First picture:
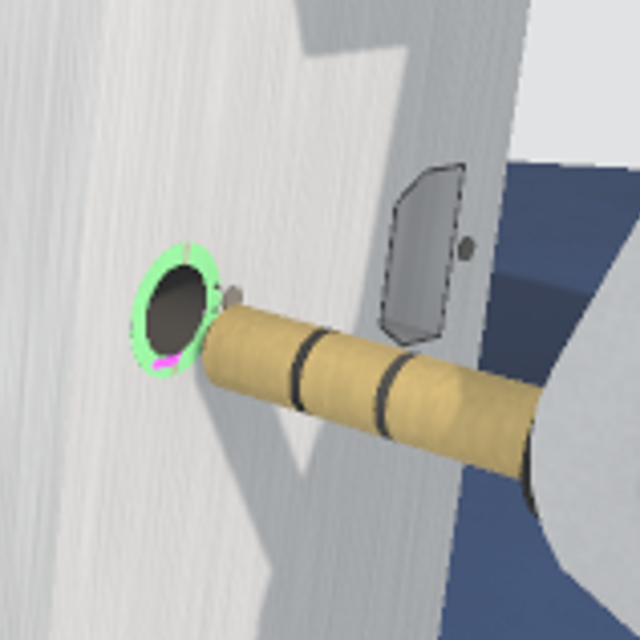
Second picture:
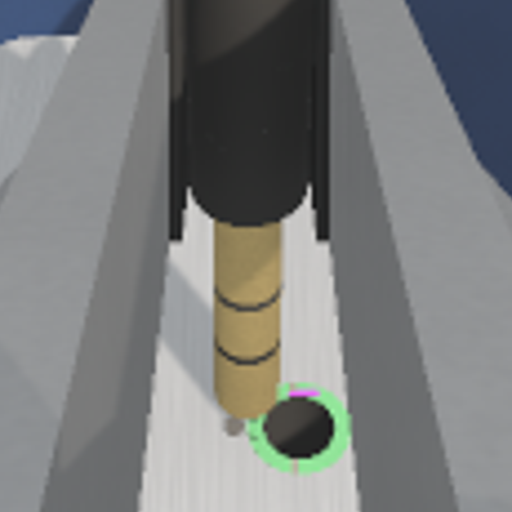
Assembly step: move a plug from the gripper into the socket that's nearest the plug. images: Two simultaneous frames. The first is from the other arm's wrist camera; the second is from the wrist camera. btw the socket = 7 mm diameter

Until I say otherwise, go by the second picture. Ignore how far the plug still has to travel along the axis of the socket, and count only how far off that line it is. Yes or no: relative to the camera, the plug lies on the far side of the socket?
Yes

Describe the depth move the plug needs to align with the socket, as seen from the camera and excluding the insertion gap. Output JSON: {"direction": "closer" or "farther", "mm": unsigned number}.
{"direction": "closer", "mm": 3}

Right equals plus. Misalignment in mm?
-5 mm
